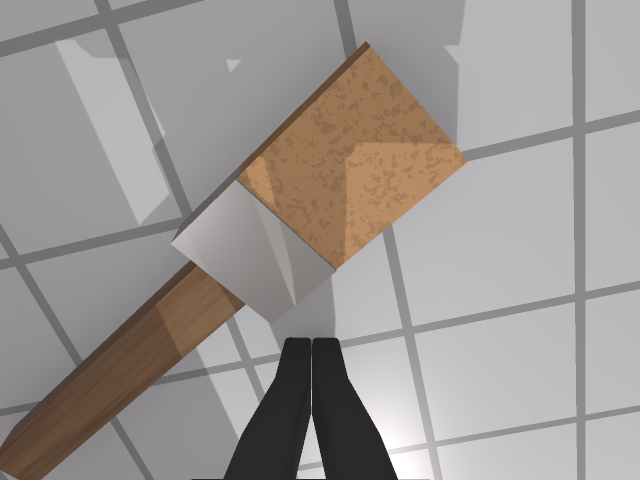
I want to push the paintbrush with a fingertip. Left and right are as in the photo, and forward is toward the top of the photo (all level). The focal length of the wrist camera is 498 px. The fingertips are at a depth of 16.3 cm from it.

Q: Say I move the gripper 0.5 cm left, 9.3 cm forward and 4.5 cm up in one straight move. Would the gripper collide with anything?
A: Yes

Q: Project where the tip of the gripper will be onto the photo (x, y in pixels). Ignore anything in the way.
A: (275, 98)

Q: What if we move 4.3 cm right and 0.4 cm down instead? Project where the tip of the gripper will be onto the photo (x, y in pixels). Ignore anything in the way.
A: (441, 351)
